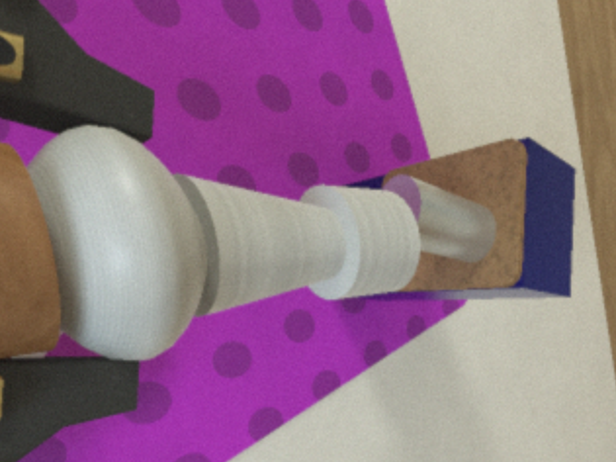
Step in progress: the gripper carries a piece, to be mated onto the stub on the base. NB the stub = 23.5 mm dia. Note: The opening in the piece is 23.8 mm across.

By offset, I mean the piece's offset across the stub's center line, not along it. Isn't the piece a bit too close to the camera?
Yes
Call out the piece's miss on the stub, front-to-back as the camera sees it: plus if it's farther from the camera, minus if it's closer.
-13.4 mm
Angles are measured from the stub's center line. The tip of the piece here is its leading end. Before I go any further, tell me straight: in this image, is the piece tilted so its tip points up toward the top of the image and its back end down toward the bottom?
Yes
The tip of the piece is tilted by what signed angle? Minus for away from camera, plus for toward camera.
-4.0°
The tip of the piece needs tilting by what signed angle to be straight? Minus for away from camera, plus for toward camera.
+4.0°
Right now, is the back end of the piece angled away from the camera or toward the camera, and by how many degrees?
Toward the camera, 4.0 degrees
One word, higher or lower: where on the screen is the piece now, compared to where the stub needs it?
lower
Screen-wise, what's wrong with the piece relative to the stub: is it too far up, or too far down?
It's too far down on the screen.
